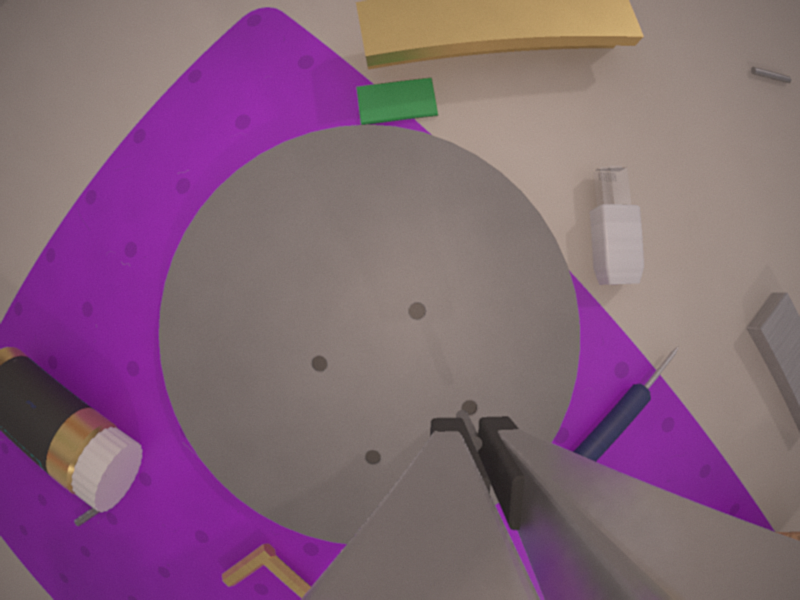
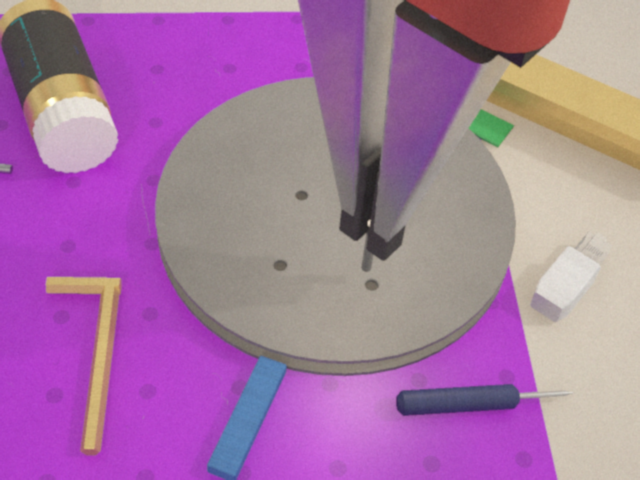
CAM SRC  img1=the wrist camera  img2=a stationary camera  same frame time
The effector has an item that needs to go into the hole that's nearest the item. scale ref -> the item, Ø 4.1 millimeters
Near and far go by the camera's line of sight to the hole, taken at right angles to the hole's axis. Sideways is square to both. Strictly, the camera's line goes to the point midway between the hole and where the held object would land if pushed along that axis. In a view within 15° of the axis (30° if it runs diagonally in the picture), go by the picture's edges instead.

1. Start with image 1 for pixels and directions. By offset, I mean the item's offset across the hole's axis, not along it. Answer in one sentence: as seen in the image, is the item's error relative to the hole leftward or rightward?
Its error is leftward.
